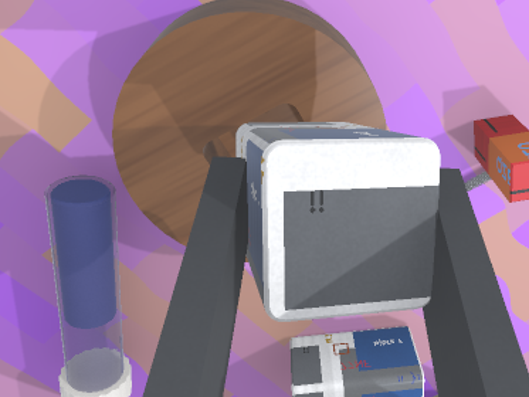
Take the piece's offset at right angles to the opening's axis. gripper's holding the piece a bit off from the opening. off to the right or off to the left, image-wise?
to the right
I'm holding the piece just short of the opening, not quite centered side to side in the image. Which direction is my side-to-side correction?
Leftward.
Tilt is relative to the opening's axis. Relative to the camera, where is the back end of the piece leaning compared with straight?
Toward the camera
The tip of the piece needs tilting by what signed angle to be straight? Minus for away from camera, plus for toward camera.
+18°
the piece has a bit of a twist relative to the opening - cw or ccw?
cw
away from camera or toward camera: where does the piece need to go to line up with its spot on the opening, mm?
away from camera, 8.9 mm
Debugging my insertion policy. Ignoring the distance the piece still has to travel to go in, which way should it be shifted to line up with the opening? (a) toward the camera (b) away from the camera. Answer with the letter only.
b
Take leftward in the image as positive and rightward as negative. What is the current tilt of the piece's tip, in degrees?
9°
